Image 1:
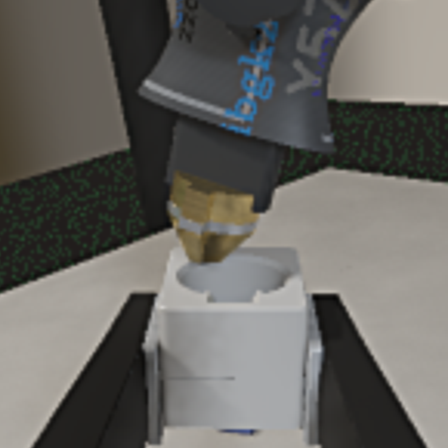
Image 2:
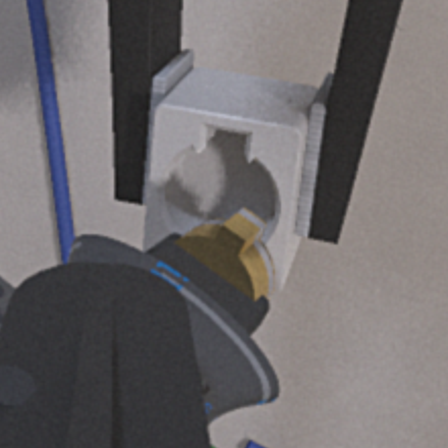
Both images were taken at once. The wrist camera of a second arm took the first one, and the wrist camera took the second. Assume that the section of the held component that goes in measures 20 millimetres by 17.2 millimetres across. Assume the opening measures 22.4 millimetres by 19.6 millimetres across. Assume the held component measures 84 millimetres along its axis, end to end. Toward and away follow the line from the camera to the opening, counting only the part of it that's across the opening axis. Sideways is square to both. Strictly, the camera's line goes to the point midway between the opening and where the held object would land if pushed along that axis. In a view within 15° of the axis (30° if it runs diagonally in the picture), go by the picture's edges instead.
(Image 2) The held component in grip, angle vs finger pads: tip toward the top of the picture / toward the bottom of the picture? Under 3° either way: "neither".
neither
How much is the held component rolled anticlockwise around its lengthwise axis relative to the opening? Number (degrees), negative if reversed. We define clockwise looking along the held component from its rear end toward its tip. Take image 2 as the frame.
-19.8
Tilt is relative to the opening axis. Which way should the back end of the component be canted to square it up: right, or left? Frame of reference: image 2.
It should be canted right.
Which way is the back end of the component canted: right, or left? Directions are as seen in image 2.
It's canted left.
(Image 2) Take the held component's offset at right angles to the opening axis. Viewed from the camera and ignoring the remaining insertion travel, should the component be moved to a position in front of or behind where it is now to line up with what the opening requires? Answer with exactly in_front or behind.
in_front
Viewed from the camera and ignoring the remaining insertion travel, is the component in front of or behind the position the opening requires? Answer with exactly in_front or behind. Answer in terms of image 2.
behind
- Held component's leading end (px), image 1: [204, 254]
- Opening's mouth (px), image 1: [234, 274]
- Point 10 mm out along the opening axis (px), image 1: [234, 222]
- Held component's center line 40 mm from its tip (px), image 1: [252, 41]
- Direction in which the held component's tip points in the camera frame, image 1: [-0.23, 0.86, 0.45]
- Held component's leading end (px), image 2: [245, 252]
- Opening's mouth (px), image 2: [218, 201]
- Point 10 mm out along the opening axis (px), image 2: [203, 225]
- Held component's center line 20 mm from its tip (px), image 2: [191, 299]
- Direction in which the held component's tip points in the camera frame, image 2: [0.44, -0.18, 0.88]
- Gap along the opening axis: 1.1 mm
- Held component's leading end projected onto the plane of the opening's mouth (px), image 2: [246, 250]
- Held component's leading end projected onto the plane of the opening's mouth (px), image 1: [204, 259]
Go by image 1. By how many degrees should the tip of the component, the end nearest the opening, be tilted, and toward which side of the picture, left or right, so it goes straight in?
12.8° to the right
